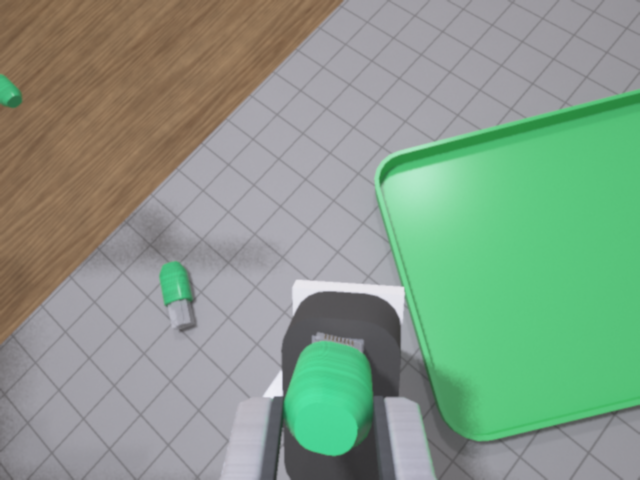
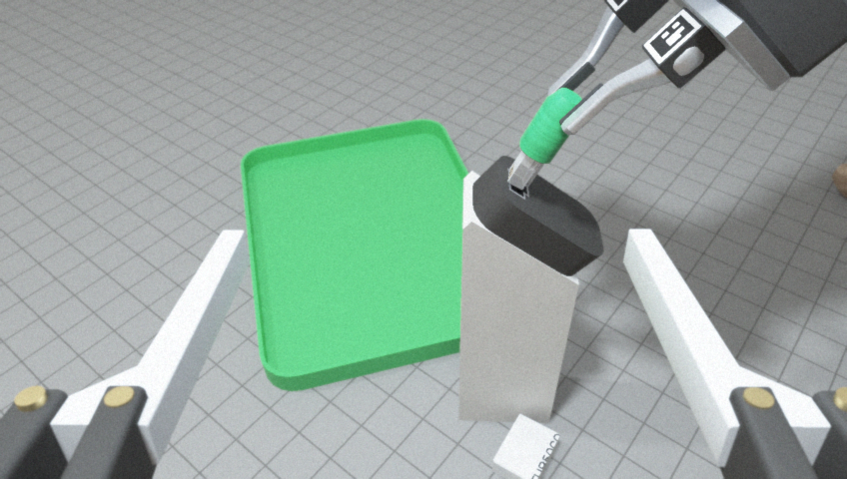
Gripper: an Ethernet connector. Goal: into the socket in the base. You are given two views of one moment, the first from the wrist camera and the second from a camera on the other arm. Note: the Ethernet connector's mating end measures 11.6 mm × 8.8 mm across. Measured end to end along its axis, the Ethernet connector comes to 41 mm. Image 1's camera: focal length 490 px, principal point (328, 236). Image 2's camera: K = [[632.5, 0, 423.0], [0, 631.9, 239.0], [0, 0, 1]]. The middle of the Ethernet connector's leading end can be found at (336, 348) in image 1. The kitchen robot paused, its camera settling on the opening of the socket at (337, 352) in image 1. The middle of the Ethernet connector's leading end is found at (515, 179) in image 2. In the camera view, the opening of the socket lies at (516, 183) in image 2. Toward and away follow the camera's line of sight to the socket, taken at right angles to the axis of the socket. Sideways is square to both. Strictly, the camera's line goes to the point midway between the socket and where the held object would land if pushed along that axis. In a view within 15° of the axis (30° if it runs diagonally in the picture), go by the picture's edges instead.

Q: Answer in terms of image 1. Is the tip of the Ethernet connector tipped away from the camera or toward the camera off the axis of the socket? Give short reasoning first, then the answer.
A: If it were straight, the Ethernet connector would be seen about 32° from end-on
It's seen about 20° from end-on
Its tail end leans 32 - 20 = 12° toward the camera, so its tip points away from the camera
Final answer: away
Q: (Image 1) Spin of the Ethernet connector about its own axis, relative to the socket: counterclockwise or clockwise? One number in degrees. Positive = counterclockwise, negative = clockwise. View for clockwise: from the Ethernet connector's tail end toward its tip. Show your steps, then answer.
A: Across its tip, its midline runs from (314, 343) to (358, 354)
Matched to the socket, that would run from (314, 347) to (358, 350)
So it's rolled about 11° clockwise
Final answer: -11
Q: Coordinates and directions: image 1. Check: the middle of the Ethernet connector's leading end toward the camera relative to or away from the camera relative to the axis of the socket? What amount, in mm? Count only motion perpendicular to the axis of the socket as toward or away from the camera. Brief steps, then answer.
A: Image 1: tip at (336, 348), socket at (337, 352)
Image 2: tip at (515, 179), socket at (516, 183)
Let g be the gap along the axis, d the offset away from image 1's camera, and s the offset to the right in image 1
s ≈ -0.4 mm
In image 1 it looks -0.7 mm out along the axis: 0.54 g + 0.84 d = -0.7
In image 2 it looks 1.0 mm out along the axis: 0.89 g + 0.15 d + 0.42 s = 1.0
Solving: g = 1.6 mm, d = -1.9 mm
Final answer: 1.9 mm toward
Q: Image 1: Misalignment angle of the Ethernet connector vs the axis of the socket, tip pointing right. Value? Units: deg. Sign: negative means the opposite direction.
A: -2
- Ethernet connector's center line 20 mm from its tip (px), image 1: (332, 380)
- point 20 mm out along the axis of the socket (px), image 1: (326, 399)
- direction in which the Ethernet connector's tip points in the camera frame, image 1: [0.06, -0.12, 0.99]
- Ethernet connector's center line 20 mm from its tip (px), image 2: (541, 140)
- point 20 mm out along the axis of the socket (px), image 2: (551, 152)
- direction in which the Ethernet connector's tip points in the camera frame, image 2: [-0.41, 0.69, 0.60]
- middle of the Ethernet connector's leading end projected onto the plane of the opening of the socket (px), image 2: (513, 181)
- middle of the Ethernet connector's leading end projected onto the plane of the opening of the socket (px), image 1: (337, 345)
